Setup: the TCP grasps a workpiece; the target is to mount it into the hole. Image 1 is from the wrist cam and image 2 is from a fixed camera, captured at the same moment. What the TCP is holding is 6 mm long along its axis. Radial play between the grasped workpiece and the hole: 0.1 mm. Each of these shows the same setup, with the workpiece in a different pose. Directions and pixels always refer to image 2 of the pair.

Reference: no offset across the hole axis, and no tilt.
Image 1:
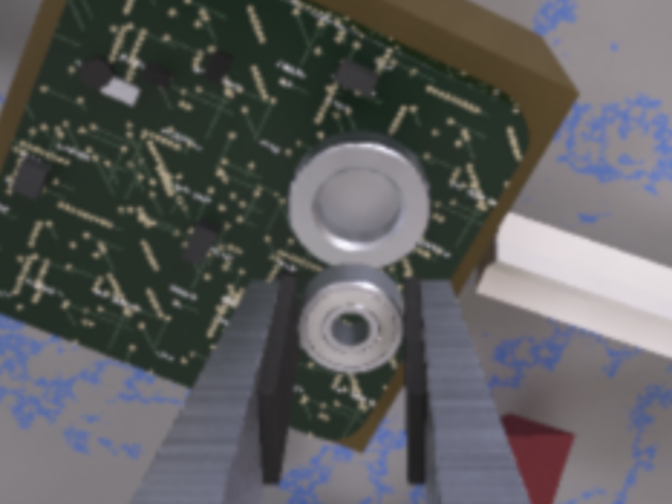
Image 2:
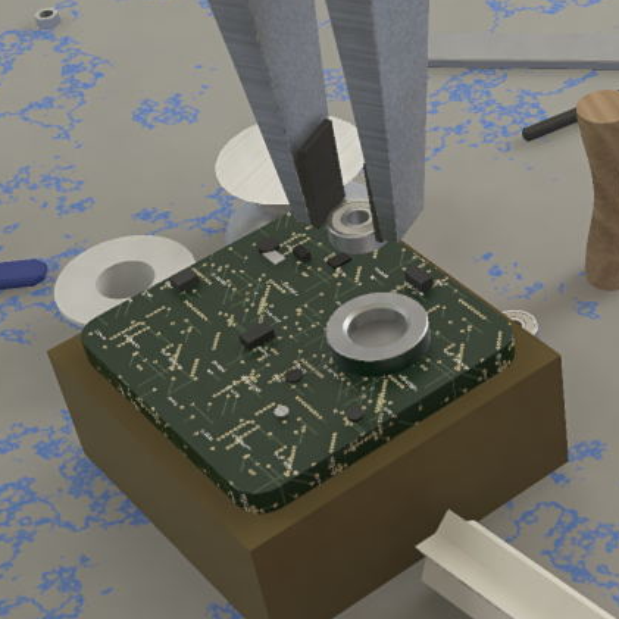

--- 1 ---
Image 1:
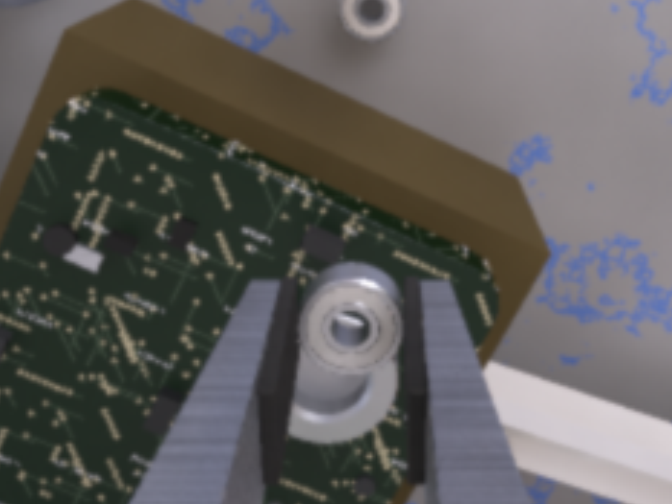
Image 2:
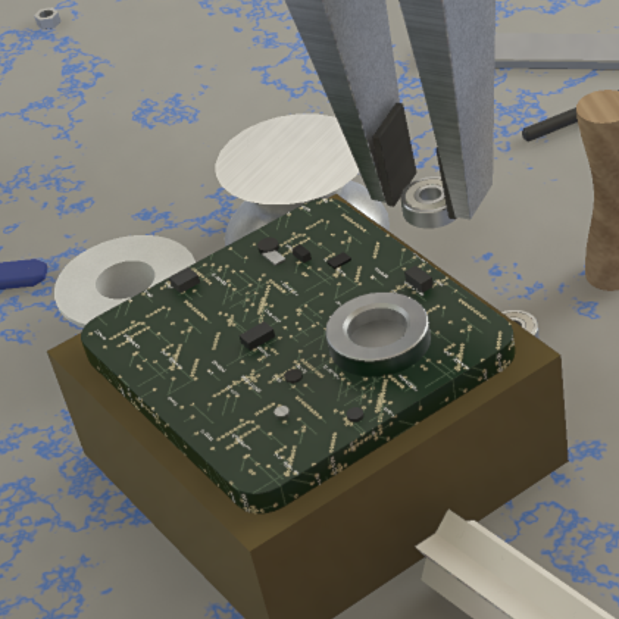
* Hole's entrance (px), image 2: (376, 324)
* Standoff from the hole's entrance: 22.4 mm

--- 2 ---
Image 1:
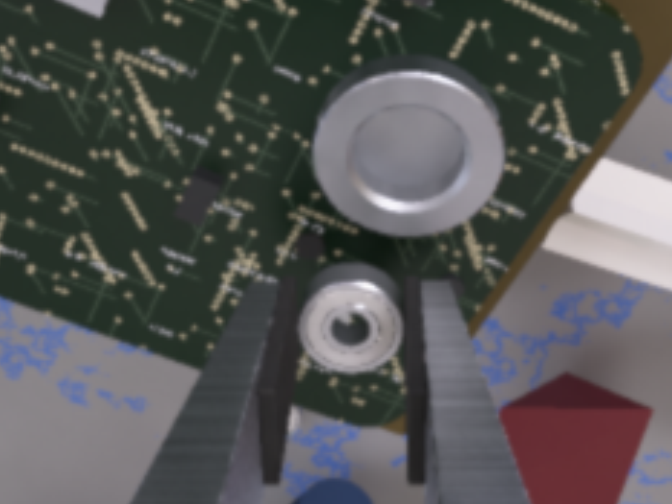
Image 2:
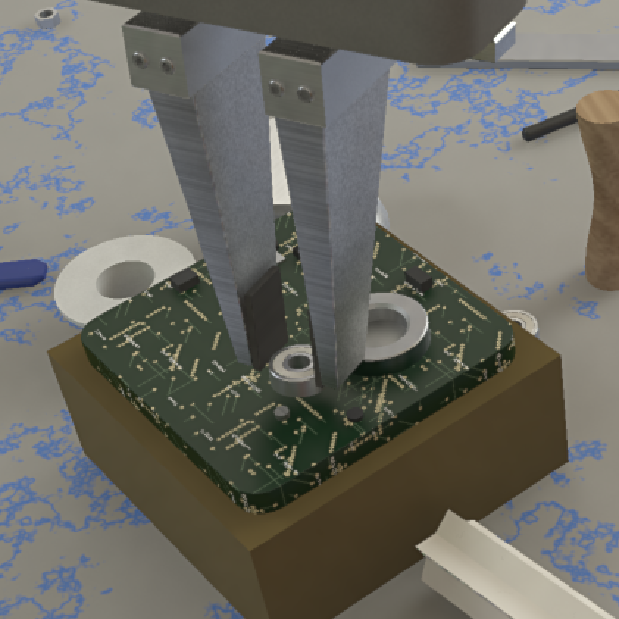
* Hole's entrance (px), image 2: (376, 324)
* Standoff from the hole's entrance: 1.2 mm

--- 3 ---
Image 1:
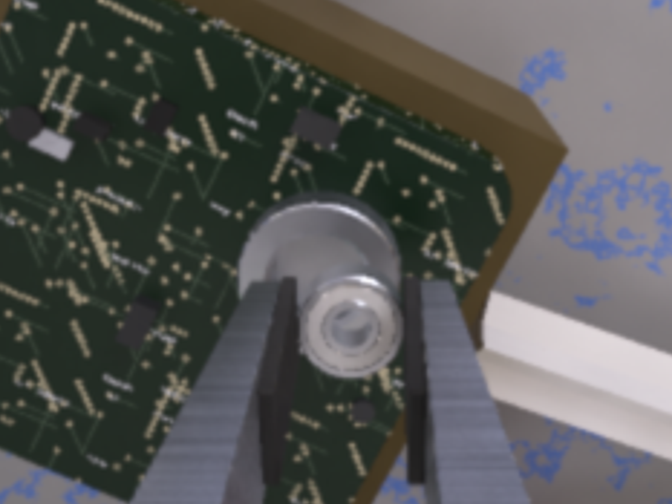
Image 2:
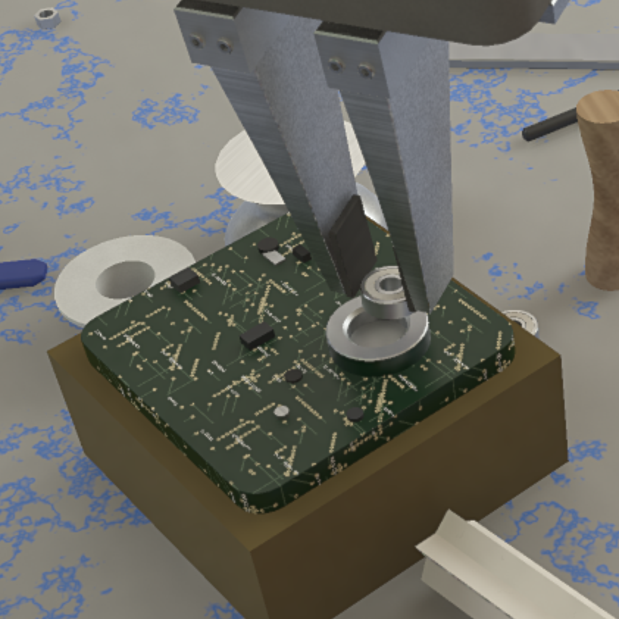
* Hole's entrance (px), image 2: (376, 324)
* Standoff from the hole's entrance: 11.3 mm

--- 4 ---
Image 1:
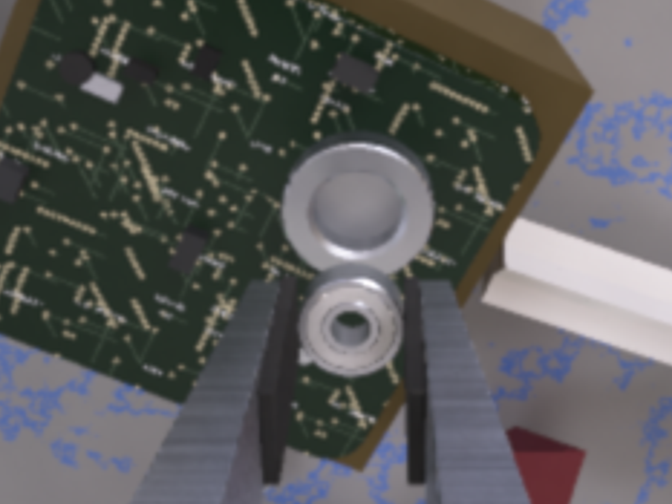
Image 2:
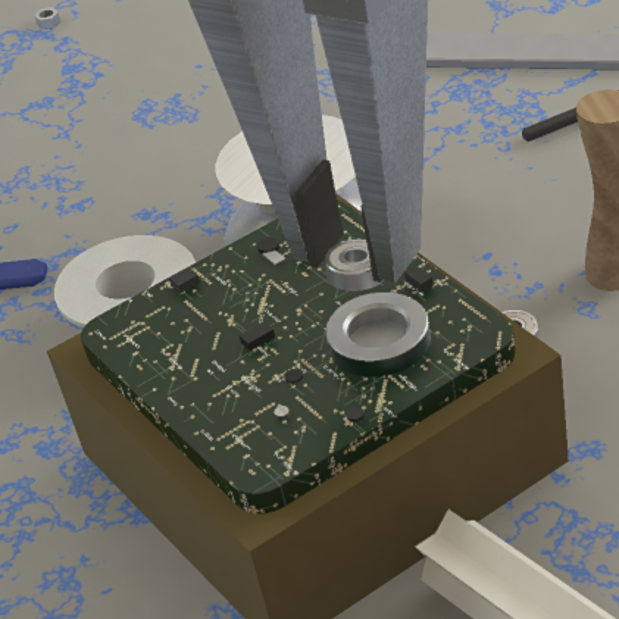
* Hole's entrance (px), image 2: (376, 324)
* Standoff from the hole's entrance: 23.8 mm

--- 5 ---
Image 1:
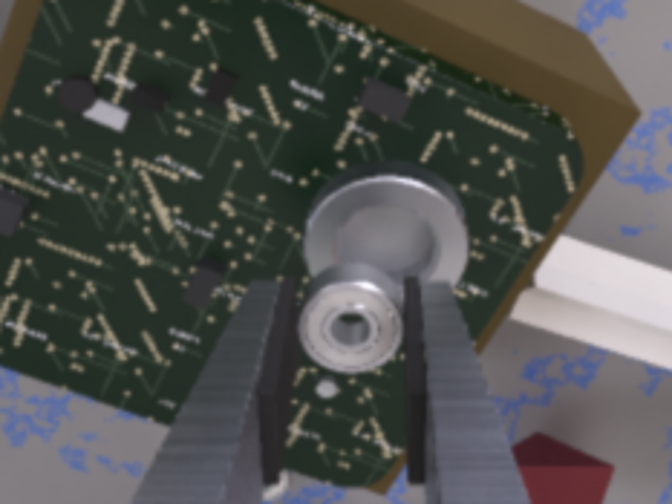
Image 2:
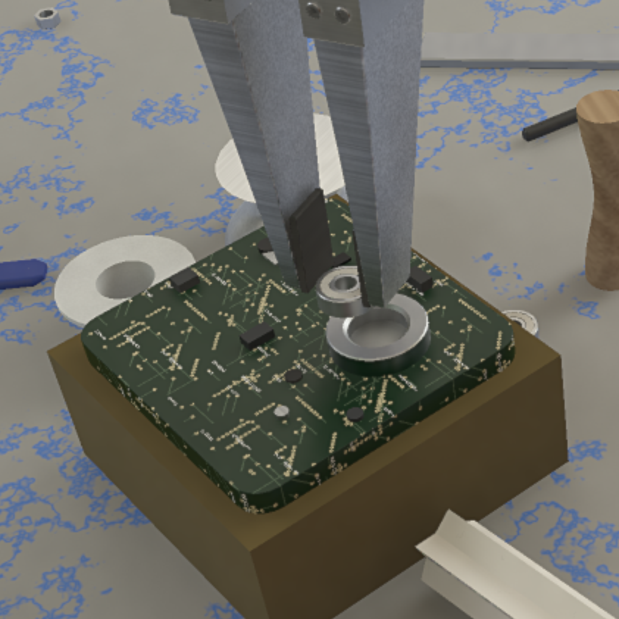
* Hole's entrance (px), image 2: (376, 324)
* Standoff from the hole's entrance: 11.3 mm
